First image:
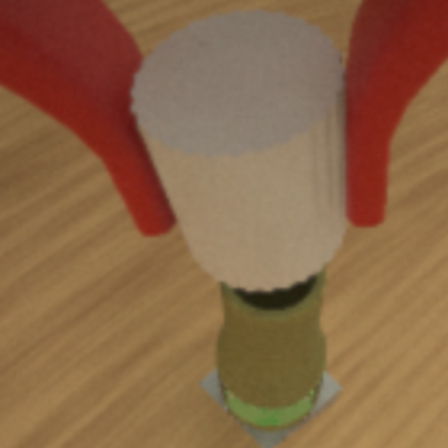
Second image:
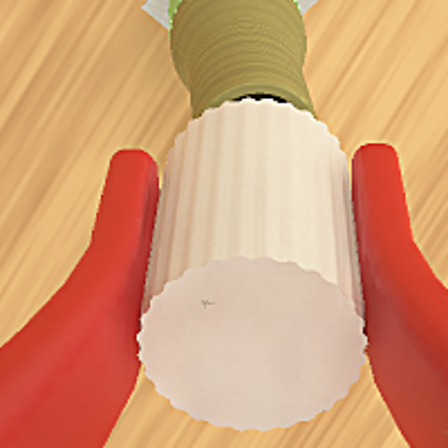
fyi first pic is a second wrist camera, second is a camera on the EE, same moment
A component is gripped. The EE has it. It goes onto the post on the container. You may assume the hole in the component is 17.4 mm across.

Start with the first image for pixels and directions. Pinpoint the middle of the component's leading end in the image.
(266, 222)

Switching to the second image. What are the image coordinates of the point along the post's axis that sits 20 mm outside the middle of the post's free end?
(274, 227)

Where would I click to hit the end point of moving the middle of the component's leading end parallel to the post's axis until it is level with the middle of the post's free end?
(247, 131)

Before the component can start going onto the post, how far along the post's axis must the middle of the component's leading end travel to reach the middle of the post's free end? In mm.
11.8 mm

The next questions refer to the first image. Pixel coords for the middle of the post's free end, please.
(273, 272)

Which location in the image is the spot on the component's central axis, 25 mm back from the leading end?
(241, 103)

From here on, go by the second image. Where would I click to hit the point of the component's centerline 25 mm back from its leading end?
(252, 320)

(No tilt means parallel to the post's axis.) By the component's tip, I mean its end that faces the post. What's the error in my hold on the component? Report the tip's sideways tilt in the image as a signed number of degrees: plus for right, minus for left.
6°

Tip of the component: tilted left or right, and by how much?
Right by 6°

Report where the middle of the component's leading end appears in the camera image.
(256, 180)

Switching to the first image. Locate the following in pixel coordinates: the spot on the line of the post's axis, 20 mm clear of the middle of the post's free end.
(275, 195)

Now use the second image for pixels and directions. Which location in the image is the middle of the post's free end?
(257, 140)

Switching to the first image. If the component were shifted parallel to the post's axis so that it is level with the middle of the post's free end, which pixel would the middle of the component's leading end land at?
(265, 265)

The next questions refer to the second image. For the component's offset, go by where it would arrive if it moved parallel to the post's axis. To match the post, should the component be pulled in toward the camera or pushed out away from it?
Pushed out

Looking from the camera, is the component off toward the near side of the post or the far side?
Near side

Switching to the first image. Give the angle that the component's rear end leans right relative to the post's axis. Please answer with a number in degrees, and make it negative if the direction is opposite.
-6

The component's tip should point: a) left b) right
a
